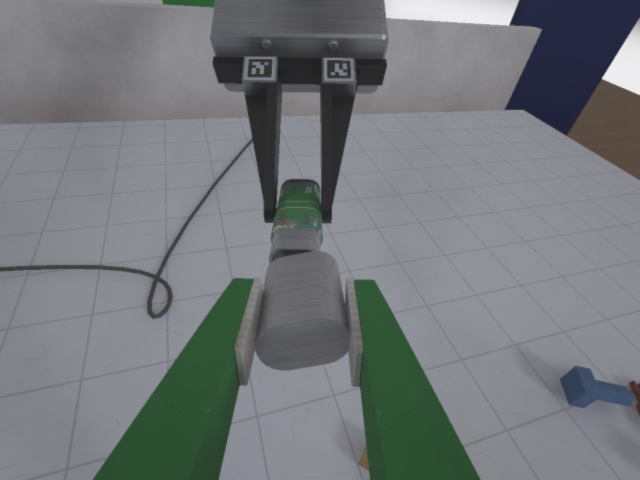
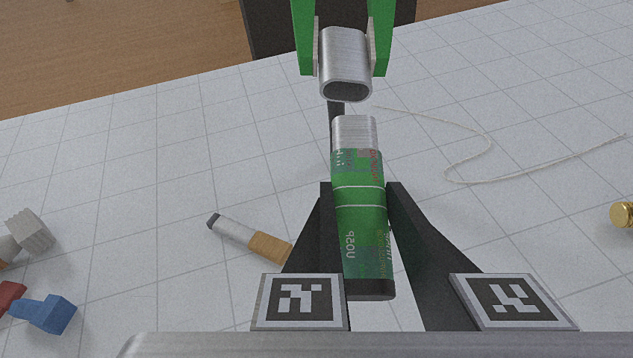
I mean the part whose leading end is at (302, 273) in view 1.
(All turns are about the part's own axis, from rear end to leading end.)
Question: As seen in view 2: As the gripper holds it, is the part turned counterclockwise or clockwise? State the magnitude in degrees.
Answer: clockwise, 11 degrees
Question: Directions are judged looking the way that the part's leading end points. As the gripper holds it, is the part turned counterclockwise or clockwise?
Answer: counterclockwise
